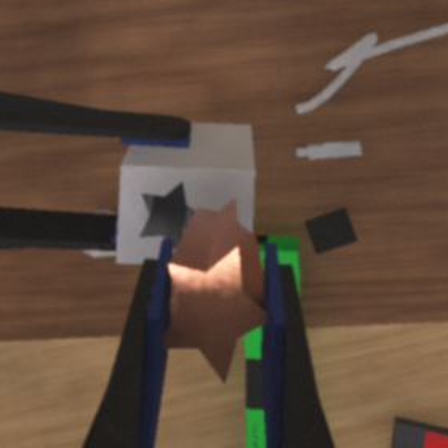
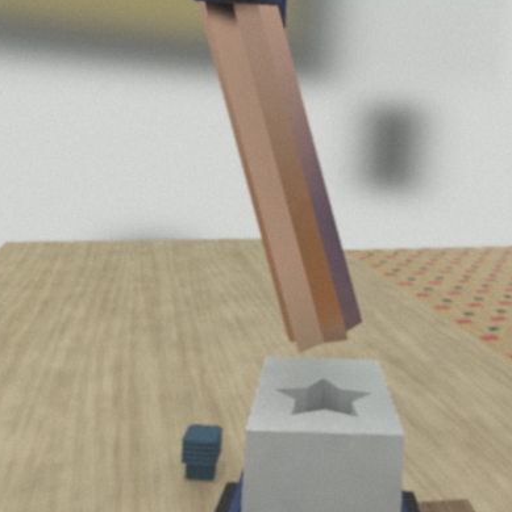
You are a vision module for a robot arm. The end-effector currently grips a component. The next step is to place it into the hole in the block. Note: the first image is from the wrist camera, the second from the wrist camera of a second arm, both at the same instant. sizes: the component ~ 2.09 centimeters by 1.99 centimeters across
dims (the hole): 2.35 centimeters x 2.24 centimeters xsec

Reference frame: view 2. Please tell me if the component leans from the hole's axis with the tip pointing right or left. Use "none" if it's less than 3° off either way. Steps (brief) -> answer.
Tip at (325, 335)
50 mm back along its center line: (276, 155)
If it were straight, that would be at (334, 149)
The difference has a component of 57.6 px left
At about 3.72 px/mm, that's 57.6 / 3.72 = 15.5 mm
Its rear end leans asin(15.5 / 50) = 18° that way, so its tip points right
Final answer: Right
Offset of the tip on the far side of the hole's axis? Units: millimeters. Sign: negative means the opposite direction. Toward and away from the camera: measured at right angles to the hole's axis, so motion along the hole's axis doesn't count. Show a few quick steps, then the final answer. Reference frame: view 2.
View 2: tip at (325, 335), hole at (324, 397)
View 1: tip at (221, 232), hole at (169, 216)
Let g be the gap along the axis, d the offset away from view 2's camera, and s the offset to the right in view 2
s ≈ -0.5 mm
In view 2 it looks 15.2 mm out along the axis: 0.93 g + 0.37 d = 15.2
In view 1 it looks 17.5 mm across the axis (right is positive): 0.99 d + 0.13 s = 17.5
Solving: g = 9.3 mm, d = 17.7 mm
Final answer: 17.7
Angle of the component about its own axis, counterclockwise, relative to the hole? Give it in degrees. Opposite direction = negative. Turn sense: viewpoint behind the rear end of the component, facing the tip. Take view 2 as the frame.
-4
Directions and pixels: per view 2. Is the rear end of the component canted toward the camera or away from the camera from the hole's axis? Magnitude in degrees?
Toward, 1°
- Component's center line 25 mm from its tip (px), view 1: (220, 244)
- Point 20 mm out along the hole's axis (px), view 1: (163, 246)
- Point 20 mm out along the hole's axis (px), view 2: (328, 311)
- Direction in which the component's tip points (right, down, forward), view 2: [0.26, 0.97, -0.01]
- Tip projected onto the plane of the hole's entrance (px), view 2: (323, 370)
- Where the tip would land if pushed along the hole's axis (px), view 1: (222, 218)
